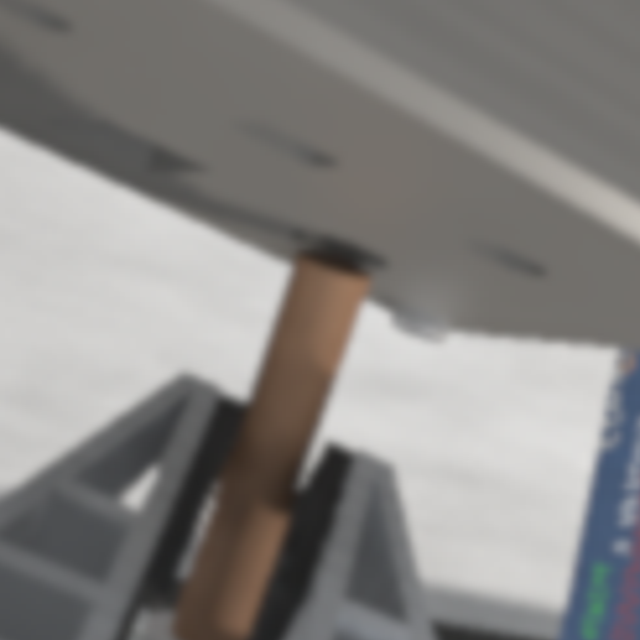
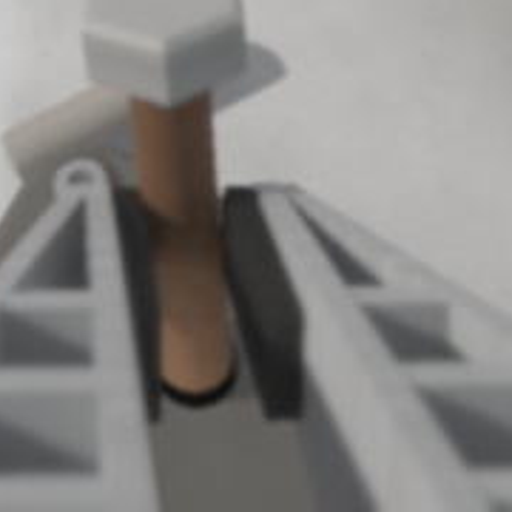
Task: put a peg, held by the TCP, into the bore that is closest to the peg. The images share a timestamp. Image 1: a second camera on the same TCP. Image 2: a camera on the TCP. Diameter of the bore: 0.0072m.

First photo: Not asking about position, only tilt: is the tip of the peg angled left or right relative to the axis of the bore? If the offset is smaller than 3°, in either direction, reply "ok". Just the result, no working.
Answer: ok

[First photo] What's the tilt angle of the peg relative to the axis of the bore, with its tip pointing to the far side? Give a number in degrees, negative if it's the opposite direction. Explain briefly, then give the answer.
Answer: If it were straight, the peg would be seen about 79° from end-on
It's seen about 101° from end-on
Its back end leans 101 - 79 = 22° to the far side, so its tip points to the near side
Final answer: -22
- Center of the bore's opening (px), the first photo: (339, 248)
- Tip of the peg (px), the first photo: (334, 264)
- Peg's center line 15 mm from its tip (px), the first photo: (268, 458)
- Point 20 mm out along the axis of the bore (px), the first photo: (250, 519)
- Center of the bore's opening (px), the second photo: (194, 360)
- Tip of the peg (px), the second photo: (194, 359)
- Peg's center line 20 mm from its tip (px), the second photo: (176, 164)
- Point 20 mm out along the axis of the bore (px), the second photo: (188, 265)
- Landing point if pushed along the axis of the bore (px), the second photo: (195, 364)
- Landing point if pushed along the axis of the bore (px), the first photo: (339, 248)

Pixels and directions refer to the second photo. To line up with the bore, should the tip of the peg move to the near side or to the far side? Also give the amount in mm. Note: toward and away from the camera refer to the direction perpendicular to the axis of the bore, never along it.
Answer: 0.3 mm to the far side
